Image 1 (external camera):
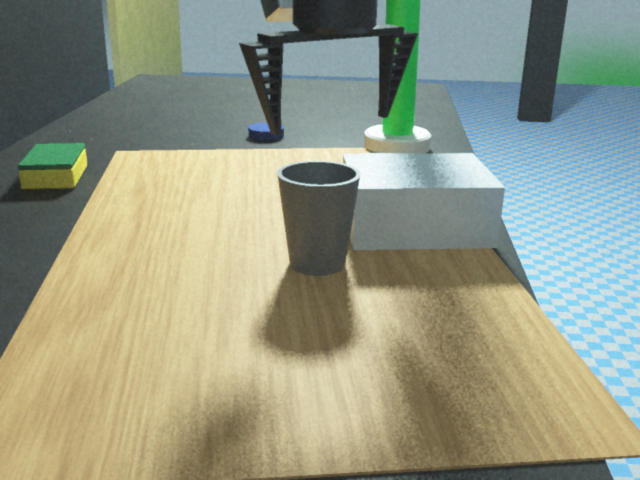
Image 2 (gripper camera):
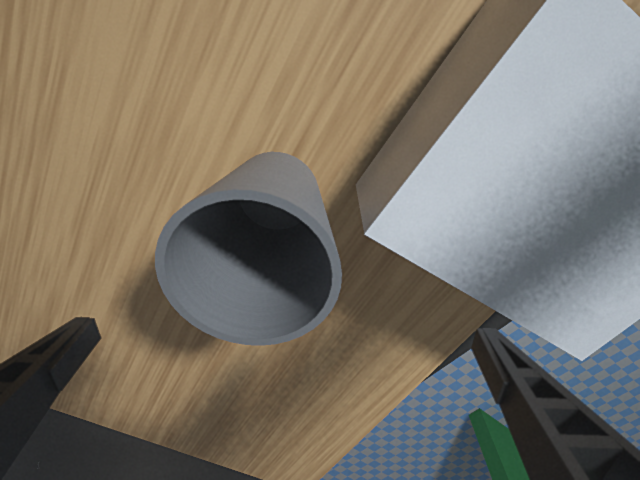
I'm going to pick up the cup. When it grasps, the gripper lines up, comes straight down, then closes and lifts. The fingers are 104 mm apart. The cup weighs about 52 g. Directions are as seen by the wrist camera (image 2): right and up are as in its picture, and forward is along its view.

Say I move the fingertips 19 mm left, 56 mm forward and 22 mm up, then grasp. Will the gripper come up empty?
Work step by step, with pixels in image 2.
Open fingertips: (132, 246) and (373, 252)
Their height above the table: 60 mm
Way in: clear.
The fingers overlap it by 23 mm from their tips.
Width at the pads: 67 mm
Once gripped, the pads press on it about 5° from head-on.
Weight: about 52 g
Center of mass: (266, 224), 2 mm horizontally from the middle of where it's gripped
The pads can hold that.
Answer: No.

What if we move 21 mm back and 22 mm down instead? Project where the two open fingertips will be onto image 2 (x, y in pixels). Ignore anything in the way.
(41, 450) and (513, 465)

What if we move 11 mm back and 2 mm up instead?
(71, 330) and (492, 342)

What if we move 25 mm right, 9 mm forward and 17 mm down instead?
(200, 377) and (544, 387)

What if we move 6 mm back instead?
(86, 332) and (482, 343)

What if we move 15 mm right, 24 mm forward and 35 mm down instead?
(183, 414) and (488, 423)

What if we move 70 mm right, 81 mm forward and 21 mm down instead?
(337, 332) and (548, 338)

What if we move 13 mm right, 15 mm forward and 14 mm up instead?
(168, 273) and (495, 282)
